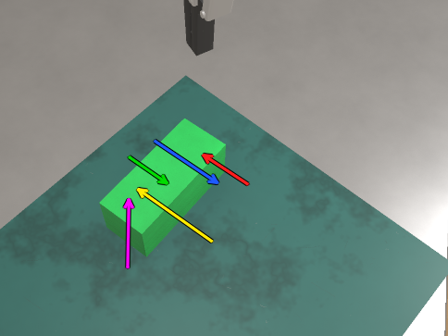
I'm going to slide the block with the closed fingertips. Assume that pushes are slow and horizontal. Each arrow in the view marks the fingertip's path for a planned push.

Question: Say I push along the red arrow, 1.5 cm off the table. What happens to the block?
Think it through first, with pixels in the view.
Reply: The push goes from (247, 184) to (203, 155).
In the view, it goes mostly left.
The center of mass is at (165, 186). Projected to the push's height, it's at (166, 191).
The push's line passes above the center of mass.
Pushing left, above the center of mass, turns it counterclockwise.
Answer: It slides, and turns counterclockwise by about 25° (seen from above).
